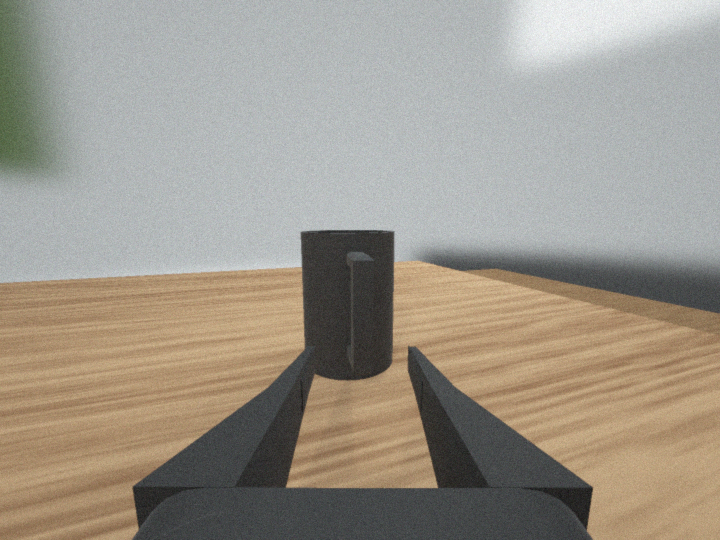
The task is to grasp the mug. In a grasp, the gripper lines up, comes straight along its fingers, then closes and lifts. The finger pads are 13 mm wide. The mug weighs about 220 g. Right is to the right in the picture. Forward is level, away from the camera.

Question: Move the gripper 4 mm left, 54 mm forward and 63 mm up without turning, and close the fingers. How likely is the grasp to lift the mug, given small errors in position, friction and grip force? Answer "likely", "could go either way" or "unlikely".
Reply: unlikely

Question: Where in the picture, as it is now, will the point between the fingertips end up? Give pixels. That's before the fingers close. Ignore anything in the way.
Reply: (354, 227)

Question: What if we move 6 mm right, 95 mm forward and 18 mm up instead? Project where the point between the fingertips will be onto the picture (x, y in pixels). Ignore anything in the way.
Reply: (367, 282)

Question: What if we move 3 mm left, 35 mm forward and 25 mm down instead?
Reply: (357, 369)

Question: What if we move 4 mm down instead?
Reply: (361, 365)

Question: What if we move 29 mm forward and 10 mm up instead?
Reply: (361, 318)

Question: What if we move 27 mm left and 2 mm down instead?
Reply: (308, 362)

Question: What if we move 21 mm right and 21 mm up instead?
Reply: (404, 317)

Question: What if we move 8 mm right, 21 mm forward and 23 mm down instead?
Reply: (375, 377)

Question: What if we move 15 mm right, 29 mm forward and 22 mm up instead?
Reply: (386, 300)
